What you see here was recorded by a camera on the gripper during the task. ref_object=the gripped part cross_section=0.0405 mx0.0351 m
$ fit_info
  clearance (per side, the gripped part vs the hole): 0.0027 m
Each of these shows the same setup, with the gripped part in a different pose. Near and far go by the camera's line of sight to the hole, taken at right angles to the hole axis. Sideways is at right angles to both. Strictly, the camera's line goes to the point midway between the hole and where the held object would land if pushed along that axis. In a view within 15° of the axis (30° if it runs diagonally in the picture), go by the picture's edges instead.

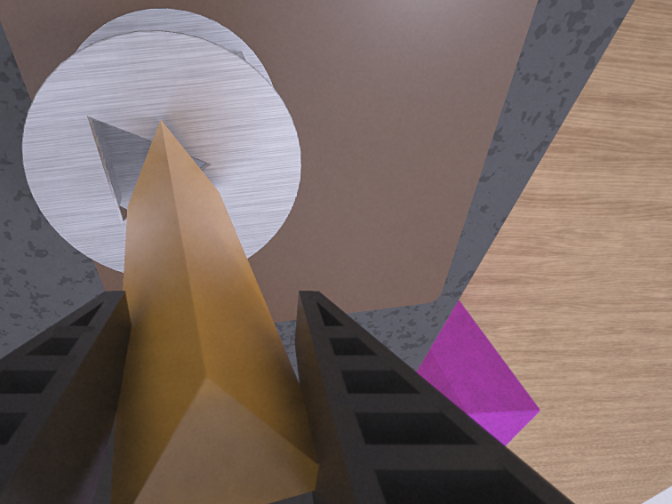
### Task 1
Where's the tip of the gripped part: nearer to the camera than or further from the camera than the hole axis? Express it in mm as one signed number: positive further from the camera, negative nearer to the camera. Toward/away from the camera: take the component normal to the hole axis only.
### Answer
-4.3
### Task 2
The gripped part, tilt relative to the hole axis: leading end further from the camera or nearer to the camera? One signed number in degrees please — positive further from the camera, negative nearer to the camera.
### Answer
8
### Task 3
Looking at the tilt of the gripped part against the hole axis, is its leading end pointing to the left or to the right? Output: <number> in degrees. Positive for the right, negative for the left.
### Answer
-5
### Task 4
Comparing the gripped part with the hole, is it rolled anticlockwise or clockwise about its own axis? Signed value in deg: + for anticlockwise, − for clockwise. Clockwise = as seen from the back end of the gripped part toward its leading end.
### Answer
-31
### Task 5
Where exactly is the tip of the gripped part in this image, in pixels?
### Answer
(170, 174)
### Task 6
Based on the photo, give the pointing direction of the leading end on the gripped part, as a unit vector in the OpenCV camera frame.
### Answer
[-0.22, -0.50, 0.84]

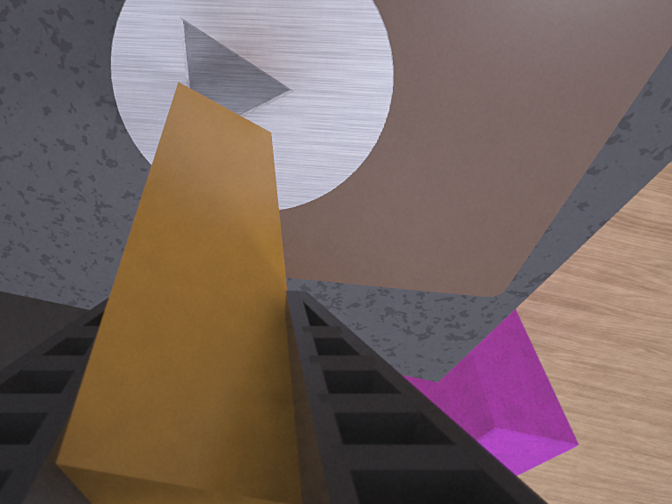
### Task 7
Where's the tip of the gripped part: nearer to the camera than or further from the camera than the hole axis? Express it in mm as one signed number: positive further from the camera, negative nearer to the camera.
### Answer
9.0
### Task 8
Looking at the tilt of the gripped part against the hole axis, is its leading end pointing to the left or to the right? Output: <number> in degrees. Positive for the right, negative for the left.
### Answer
-7
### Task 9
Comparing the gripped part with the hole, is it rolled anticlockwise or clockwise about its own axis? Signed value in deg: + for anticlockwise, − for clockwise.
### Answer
0
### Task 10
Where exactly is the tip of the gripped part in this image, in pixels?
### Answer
(213, 132)
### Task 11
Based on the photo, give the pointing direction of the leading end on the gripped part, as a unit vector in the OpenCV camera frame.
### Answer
[0.00, -0.68, 0.74]

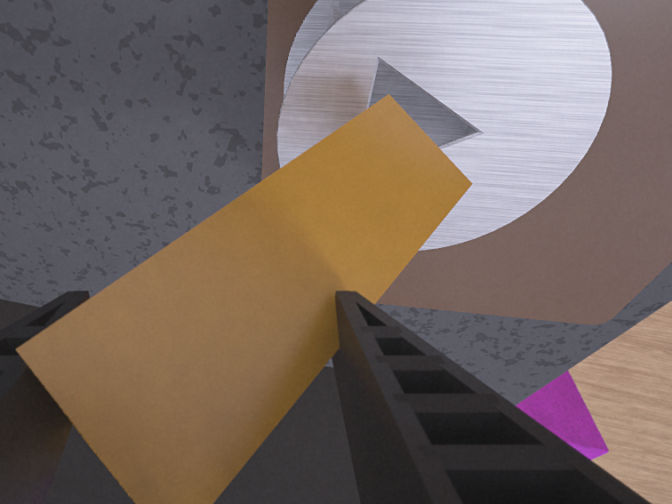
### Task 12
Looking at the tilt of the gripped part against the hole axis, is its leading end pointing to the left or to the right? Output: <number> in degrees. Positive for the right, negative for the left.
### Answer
30
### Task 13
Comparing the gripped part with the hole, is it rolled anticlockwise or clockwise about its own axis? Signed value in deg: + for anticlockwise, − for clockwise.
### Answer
0
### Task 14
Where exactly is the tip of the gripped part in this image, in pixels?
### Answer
(405, 158)
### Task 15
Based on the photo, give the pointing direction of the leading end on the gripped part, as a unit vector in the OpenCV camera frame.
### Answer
[0.67, -0.52, 0.54]

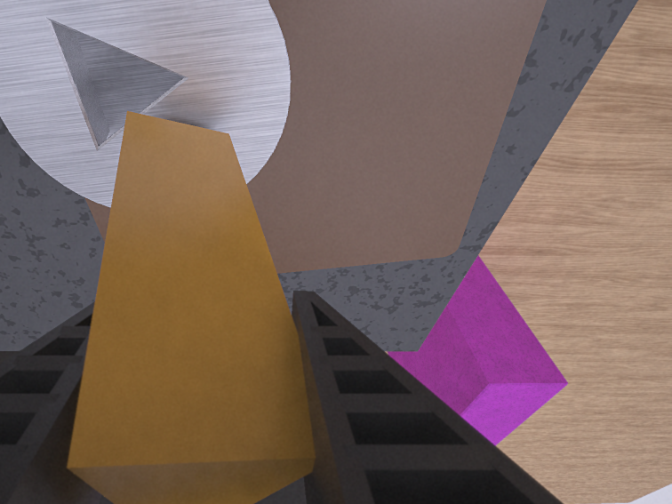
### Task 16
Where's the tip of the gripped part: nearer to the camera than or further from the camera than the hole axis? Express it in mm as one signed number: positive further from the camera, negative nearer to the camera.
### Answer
9.3
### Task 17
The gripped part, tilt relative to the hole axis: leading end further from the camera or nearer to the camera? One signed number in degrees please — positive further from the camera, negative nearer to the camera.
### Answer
6
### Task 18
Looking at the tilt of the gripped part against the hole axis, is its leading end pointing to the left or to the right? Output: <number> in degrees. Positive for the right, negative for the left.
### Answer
-5
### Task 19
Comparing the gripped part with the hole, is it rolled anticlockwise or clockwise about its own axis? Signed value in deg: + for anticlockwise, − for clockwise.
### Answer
7
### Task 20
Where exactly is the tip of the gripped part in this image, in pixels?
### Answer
(174, 149)
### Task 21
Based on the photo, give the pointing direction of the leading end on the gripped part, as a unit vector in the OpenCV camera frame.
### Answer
[-0.17, -0.61, 0.78]

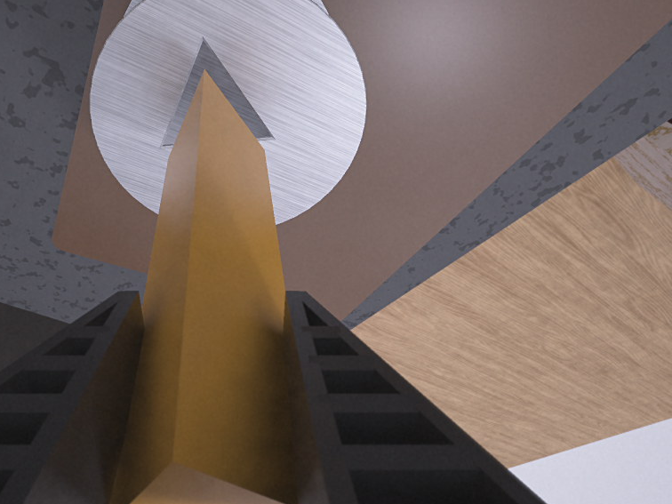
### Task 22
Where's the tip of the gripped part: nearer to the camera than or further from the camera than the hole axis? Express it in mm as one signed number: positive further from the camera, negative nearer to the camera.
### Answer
-0.6
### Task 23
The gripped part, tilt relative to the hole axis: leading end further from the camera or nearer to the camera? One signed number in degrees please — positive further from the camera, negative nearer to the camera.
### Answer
0
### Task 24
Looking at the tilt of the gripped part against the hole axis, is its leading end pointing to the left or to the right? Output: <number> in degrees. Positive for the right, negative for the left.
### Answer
0
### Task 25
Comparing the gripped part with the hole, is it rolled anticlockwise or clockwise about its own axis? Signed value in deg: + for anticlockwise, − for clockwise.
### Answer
0
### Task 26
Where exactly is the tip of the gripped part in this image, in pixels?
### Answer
(212, 128)
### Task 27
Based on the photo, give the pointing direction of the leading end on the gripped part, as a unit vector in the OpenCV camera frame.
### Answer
[-0.04, -0.69, 0.72]

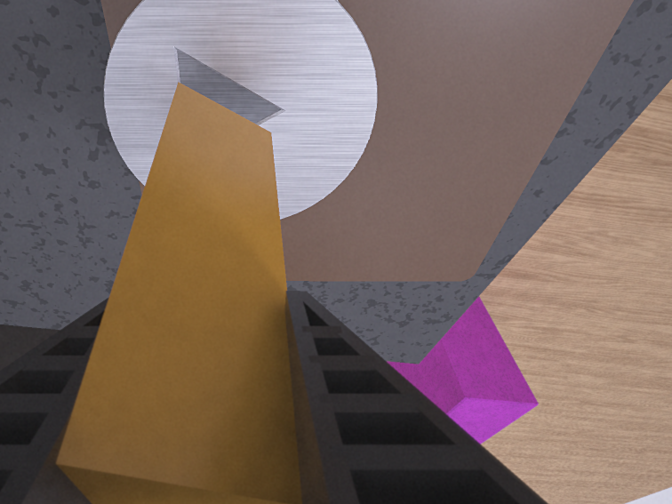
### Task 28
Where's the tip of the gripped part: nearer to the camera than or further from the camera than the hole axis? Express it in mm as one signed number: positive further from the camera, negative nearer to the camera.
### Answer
0.0
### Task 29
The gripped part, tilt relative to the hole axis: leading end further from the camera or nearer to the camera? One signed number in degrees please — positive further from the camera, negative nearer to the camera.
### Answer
0
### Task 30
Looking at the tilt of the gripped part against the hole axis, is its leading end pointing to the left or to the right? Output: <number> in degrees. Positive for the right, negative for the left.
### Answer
0
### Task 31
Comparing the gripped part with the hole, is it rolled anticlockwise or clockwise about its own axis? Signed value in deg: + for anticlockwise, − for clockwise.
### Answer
0
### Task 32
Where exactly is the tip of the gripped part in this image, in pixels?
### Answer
(213, 132)
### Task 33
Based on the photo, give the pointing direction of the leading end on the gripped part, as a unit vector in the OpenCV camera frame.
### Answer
[0.00, -0.68, 0.74]

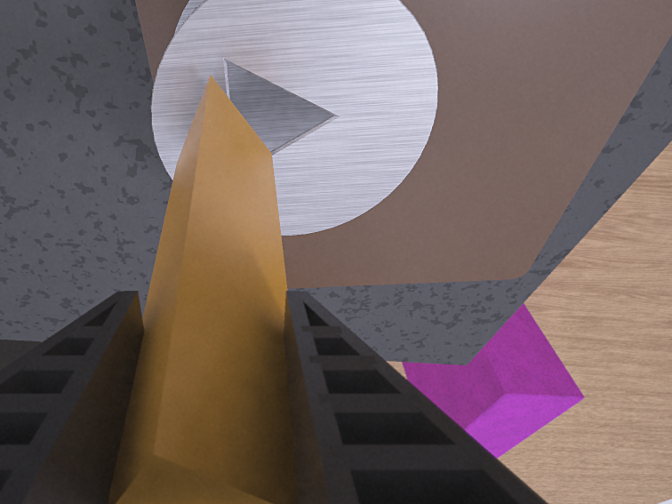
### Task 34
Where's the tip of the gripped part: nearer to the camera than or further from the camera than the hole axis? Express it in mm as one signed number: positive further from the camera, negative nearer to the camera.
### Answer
0.2
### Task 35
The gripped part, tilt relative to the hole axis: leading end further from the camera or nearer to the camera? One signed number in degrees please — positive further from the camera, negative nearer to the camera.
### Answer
0
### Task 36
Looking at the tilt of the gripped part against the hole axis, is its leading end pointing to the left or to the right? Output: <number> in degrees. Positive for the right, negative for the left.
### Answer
-1
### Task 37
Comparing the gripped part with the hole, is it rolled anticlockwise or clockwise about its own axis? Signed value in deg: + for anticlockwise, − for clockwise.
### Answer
-28
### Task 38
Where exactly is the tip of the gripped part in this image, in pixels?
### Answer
(219, 133)
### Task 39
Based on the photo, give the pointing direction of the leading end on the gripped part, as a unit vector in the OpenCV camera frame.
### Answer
[-0.01, -0.67, 0.74]

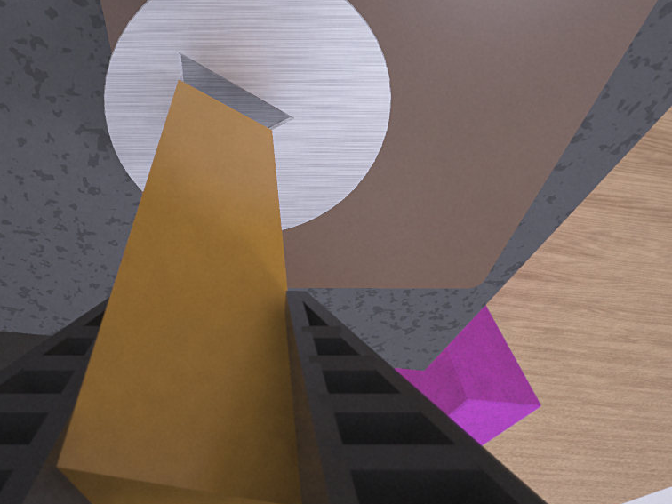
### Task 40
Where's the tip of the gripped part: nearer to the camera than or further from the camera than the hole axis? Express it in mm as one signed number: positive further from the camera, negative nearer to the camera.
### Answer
0.4
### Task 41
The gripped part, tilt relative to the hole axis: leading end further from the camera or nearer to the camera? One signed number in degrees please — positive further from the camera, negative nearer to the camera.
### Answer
0
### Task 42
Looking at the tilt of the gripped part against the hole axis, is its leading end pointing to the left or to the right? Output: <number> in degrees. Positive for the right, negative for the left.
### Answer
0
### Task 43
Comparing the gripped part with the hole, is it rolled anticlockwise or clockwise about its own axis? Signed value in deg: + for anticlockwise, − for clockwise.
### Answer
0
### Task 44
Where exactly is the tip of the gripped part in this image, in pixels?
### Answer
(213, 130)
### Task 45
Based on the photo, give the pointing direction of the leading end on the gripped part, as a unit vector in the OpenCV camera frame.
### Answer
[0.00, -0.69, 0.73]
